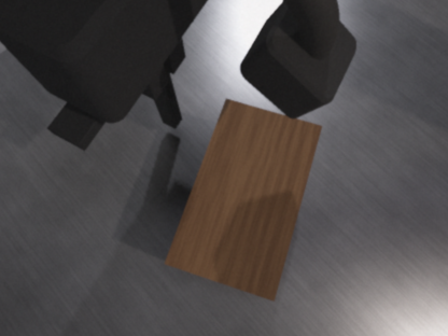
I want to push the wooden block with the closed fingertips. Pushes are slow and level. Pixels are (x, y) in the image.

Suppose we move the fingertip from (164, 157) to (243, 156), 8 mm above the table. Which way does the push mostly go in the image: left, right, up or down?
right

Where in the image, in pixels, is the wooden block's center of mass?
(245, 201)

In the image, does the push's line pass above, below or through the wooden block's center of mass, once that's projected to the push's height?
Above it

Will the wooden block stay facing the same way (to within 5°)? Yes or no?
No
